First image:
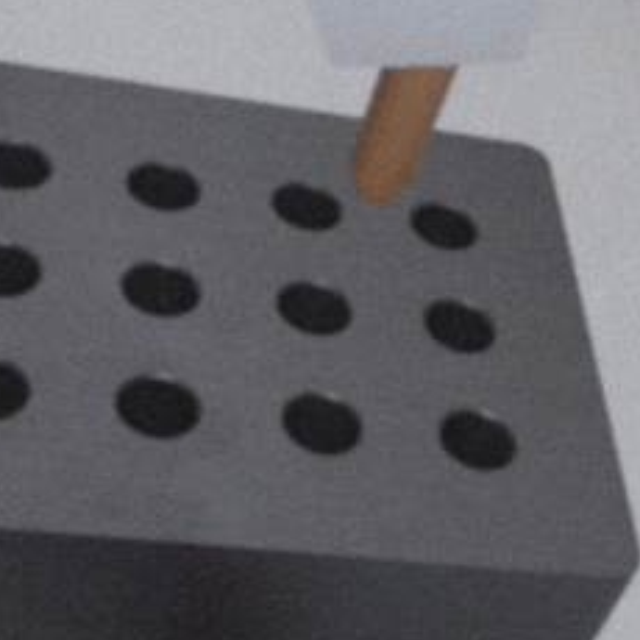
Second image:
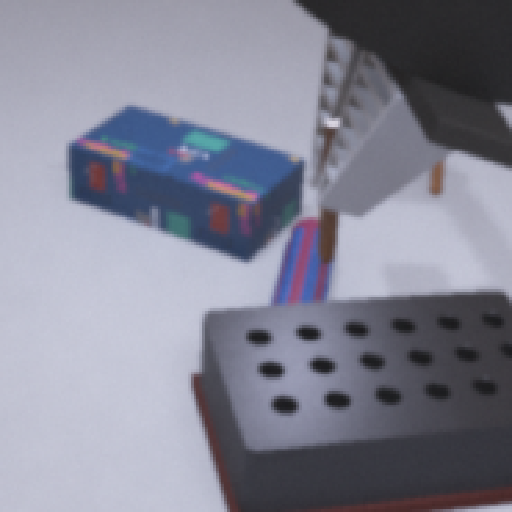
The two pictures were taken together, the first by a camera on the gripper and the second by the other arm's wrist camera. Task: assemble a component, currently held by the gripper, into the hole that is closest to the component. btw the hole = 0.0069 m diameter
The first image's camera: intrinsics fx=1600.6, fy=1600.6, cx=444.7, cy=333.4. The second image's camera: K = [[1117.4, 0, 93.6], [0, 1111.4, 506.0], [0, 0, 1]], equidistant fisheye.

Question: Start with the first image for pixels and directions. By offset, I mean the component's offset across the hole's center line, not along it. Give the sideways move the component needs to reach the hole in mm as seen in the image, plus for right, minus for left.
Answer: +2.2 mm
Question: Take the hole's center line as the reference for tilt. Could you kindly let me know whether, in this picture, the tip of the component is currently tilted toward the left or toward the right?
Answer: The tip is tilted toward the left.
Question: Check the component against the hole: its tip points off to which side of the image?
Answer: Left
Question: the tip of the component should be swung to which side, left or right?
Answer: right
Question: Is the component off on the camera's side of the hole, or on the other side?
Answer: the other side
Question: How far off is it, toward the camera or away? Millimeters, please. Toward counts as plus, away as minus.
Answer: -1.0 mm
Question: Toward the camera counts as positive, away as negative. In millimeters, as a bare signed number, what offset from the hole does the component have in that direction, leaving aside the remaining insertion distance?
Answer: -1.0
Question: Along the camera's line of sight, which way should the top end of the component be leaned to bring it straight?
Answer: Away from the camera
